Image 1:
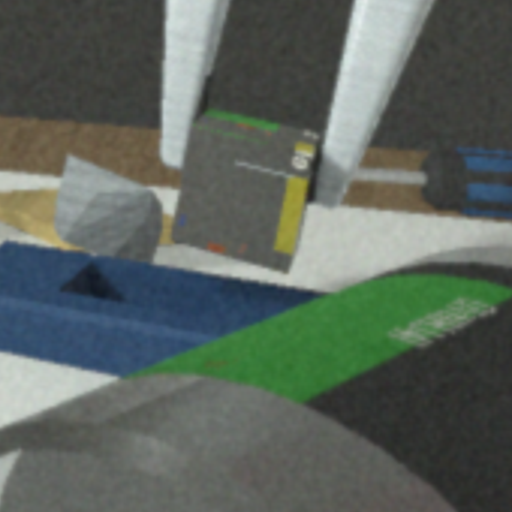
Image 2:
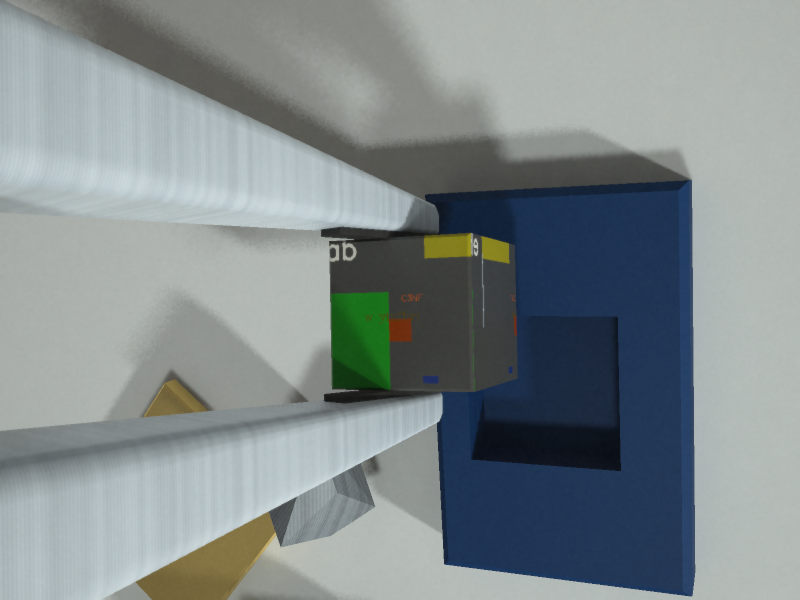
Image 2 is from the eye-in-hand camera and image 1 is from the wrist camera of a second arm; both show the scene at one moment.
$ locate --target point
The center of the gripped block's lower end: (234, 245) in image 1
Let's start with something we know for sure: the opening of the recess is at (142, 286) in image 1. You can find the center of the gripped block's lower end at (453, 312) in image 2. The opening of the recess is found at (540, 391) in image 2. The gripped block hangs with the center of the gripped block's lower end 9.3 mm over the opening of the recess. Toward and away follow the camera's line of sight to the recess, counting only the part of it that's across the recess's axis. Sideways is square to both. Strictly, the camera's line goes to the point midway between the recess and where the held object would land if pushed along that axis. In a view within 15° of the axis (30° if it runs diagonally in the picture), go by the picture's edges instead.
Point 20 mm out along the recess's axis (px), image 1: (144, 199)
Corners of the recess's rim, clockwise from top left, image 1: (57, 290), (91, 260), (224, 282), (201, 317)
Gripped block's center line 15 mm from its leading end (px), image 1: (247, 182)
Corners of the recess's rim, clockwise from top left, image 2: (464, 315), (617, 316), (620, 471), (471, 459)
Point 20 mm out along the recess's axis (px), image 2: (515, 419)
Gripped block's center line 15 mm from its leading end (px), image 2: (426, 313)
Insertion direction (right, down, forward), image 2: [0.38, -0.14, 0.91]
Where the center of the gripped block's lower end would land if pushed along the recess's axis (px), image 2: (468, 305)
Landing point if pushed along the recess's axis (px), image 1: (233, 284)
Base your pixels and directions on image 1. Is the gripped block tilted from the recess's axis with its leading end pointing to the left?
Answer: Yes
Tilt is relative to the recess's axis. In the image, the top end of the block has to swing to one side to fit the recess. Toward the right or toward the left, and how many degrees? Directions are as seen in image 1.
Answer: Toward the left, 9°
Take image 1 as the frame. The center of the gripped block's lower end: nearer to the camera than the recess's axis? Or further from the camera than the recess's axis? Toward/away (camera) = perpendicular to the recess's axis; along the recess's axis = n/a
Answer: Further
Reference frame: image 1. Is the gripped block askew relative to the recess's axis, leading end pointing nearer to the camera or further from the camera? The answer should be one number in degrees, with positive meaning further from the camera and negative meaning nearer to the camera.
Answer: +2
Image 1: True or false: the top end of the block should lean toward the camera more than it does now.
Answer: False
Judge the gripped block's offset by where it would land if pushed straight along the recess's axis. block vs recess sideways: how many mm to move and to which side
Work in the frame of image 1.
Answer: 19.2 mm, left
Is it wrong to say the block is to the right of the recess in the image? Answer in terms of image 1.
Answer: No
